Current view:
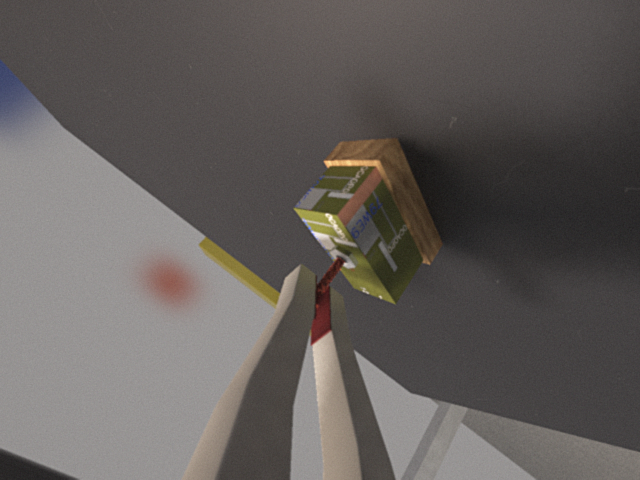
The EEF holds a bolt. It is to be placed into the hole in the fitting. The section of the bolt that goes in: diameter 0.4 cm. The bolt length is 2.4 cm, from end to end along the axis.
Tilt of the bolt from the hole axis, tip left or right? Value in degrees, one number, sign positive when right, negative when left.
0
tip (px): (341, 260)
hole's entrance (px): (341, 259)
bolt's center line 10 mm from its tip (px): (326, 279)
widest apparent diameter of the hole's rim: 12 px
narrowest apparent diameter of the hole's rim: 4 px
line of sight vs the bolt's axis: 71°
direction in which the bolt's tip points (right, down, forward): [0.58, -0.74, 0.34]
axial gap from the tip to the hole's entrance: 0.2 mm
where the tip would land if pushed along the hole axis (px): (341, 259)
